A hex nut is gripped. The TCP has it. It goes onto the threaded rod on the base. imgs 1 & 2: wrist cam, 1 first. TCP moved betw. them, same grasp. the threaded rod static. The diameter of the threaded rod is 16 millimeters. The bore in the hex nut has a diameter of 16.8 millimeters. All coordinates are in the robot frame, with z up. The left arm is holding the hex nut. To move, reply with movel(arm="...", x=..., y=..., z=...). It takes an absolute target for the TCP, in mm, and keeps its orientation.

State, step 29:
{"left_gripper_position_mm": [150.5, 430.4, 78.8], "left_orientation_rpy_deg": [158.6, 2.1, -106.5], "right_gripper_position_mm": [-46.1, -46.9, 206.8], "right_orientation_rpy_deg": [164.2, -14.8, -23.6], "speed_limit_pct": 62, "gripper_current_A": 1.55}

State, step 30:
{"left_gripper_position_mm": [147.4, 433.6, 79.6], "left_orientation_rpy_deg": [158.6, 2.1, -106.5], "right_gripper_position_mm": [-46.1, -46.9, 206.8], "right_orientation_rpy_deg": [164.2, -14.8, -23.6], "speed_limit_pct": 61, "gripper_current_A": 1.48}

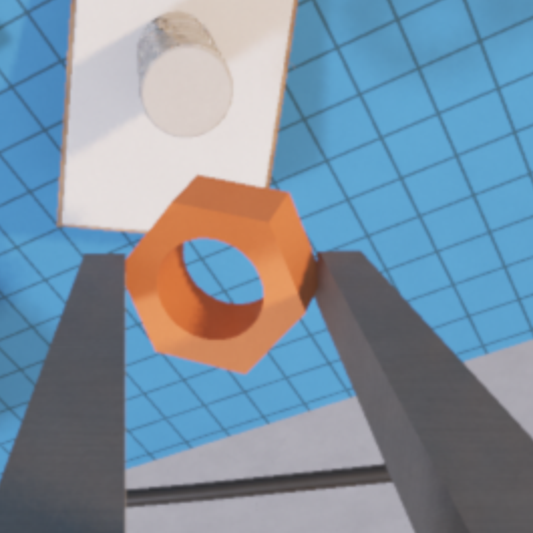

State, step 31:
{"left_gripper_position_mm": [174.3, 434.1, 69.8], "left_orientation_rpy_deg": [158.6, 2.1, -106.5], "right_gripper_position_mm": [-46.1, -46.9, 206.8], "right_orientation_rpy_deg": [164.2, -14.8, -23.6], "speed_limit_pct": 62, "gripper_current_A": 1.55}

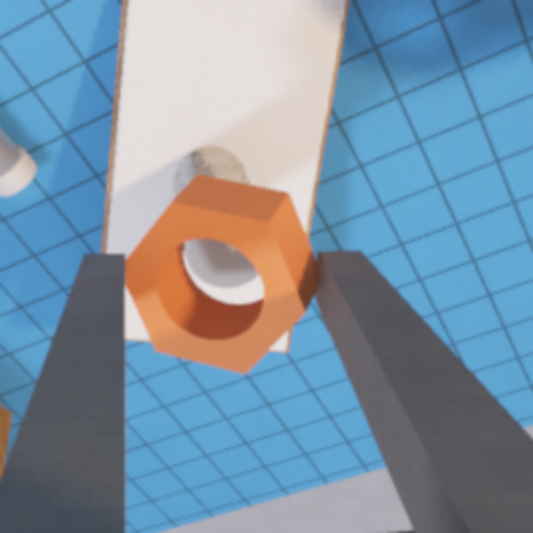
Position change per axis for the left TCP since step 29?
[23.8, 3.7, -9.0]
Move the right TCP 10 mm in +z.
movel(arm="right", x=-46.1, y=-46.9, z=216.8)
